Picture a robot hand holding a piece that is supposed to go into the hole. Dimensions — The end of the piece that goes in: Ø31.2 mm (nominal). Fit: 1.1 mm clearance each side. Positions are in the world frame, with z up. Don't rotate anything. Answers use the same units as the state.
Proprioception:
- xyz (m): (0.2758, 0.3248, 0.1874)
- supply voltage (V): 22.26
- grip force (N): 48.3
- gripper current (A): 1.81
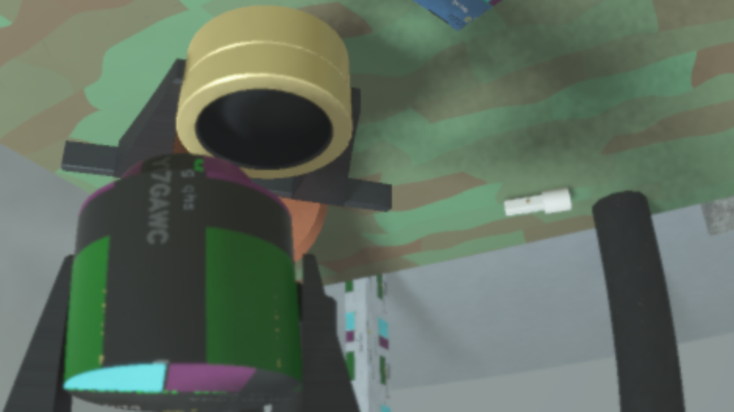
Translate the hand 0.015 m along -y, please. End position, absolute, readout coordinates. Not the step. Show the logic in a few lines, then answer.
Now at (0.2758, 0.3248, 0.1874)
Move by (0.0000, -0.0150, 0.0000)
x: 0.2758 + 0.0000 = 0.2758
y: 0.3248 - 0.0150 = 0.3098
z: 0.1874 + 0.0000 = 0.1874
So: (0.2758, 0.3098, 0.1874)
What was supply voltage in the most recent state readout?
22.26 V
